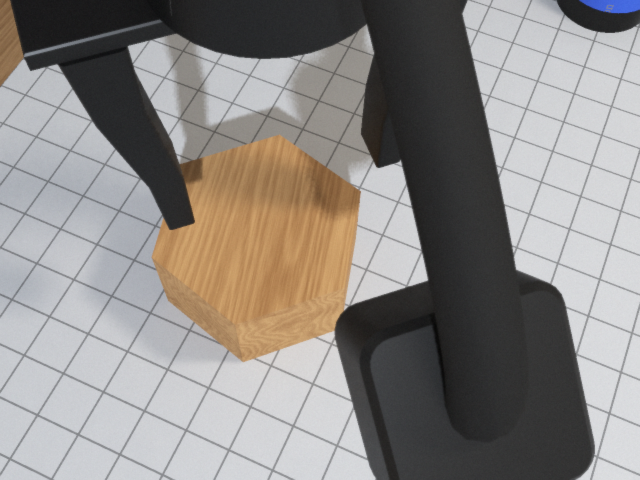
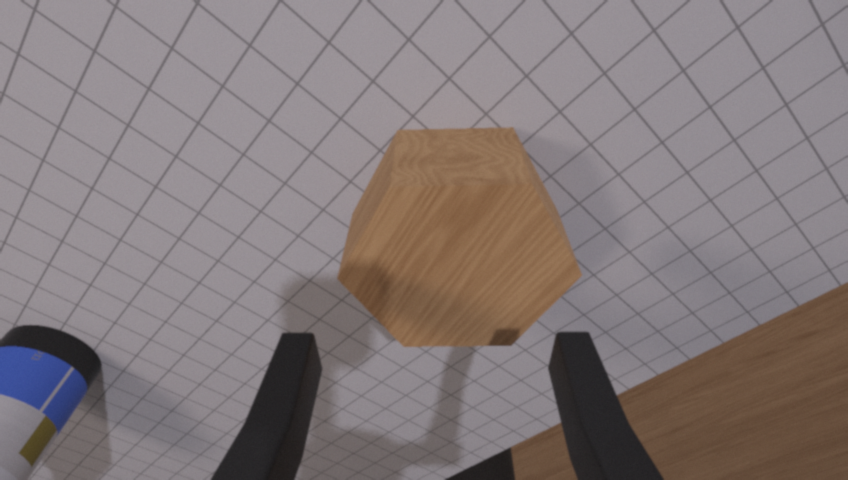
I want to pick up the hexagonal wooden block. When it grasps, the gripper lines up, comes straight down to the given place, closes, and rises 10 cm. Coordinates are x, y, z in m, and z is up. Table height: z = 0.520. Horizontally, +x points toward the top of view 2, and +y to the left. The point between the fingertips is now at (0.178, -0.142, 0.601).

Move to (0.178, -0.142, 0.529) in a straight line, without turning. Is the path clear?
No.
